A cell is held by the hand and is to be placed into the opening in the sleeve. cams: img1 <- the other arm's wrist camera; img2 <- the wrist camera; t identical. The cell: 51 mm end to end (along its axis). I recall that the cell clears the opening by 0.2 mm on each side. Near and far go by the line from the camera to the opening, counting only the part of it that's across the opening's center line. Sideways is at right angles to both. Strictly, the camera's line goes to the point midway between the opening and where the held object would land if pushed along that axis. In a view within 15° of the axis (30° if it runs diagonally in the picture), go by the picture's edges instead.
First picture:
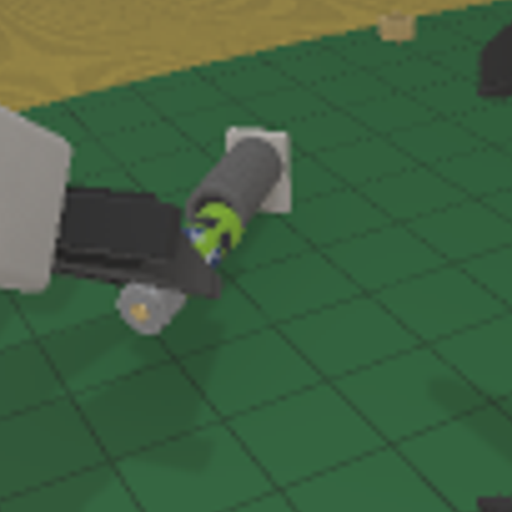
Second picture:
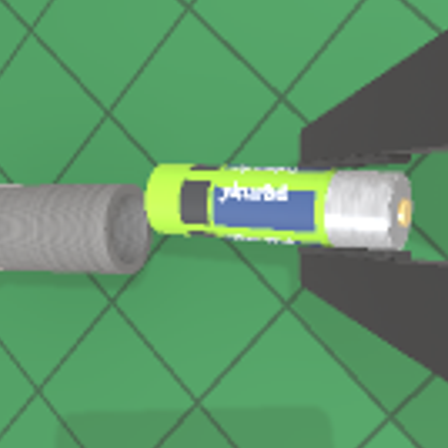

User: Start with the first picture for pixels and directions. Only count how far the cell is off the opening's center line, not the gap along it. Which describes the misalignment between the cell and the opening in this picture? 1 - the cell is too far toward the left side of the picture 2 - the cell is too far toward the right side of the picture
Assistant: 2
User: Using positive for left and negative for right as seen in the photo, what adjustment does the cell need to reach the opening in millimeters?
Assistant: +3.4 mm
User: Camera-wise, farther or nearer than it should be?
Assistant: Nearer
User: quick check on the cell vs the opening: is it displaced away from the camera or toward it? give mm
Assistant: toward the camera, 6.0 mm
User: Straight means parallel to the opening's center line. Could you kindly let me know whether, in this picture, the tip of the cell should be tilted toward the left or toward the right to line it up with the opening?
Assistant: The tip should be tilted toward the left.
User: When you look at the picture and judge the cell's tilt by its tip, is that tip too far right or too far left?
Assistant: The tip is too far right.
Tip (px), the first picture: (221, 225)
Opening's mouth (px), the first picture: (214, 215)
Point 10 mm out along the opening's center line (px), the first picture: (201, 231)
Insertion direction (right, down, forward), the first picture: [0.27, -0.53, 0.81]
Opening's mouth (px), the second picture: (129, 228)
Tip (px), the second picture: (162, 198)
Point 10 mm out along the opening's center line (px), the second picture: (170, 229)
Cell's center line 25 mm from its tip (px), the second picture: (274, 204)
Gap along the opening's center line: 9.7 mm
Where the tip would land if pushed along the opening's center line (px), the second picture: (122, 198)
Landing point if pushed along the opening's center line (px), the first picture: (232, 210)
